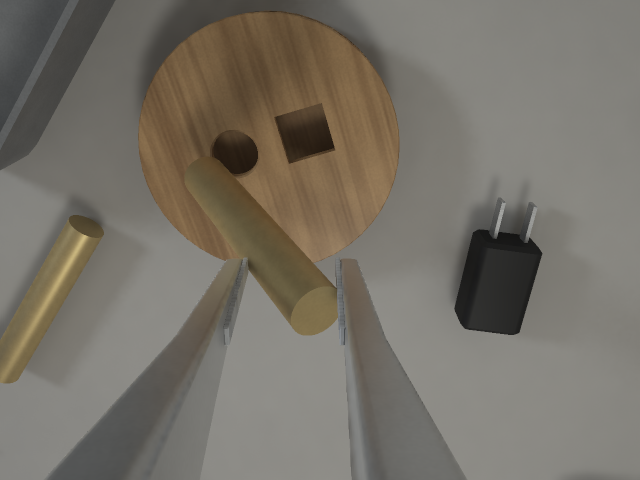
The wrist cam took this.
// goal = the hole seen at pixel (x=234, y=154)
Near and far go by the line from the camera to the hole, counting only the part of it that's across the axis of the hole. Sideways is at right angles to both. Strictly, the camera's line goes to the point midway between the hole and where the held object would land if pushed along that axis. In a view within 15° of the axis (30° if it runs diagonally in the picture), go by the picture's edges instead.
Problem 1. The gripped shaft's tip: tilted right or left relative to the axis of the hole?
left

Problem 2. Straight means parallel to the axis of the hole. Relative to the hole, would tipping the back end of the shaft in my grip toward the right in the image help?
No

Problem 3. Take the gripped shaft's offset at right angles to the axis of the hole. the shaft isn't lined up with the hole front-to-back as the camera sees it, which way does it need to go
forward, toward the camera

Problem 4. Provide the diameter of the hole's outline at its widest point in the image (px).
47 px

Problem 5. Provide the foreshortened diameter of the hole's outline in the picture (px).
44 px

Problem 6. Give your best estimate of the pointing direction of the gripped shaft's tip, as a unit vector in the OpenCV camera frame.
[-0.47, -0.48, 0.74]

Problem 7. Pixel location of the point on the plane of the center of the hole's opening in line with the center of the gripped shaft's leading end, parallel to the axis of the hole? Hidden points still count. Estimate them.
[212, 165]

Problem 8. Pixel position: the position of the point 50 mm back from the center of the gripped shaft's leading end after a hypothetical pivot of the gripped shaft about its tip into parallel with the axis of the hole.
[173, 225]
